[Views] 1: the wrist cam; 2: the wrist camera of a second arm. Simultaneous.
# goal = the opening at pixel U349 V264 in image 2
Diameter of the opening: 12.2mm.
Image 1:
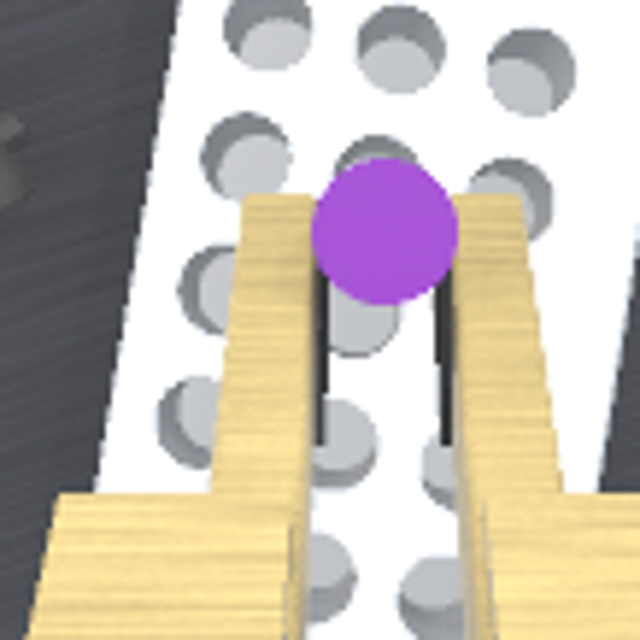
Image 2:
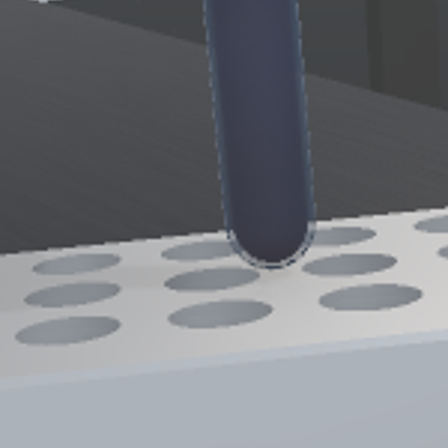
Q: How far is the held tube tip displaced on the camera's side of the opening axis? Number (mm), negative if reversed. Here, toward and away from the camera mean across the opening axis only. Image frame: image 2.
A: 2.4
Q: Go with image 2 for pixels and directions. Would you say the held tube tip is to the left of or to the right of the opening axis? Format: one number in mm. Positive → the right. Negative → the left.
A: -9.5
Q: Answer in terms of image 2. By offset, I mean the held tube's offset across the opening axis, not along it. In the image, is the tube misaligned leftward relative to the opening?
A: Yes
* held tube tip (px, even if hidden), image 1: (377, 255)
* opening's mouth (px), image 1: (377, 180)
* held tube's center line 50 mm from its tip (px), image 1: (382, 238)
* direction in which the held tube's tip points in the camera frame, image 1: [0.00, 0.03, 1.00]
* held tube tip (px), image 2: (274, 267)
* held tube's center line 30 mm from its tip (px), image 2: (252, 25)
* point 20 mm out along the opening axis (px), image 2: (337, 107)
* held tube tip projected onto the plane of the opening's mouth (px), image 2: (275, 275)
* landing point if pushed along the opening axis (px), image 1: (376, 255)
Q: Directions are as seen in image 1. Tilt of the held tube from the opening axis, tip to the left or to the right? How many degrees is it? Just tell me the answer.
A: 0°
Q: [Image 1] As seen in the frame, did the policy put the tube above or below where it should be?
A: Below
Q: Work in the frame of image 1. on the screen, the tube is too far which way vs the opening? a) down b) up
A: a
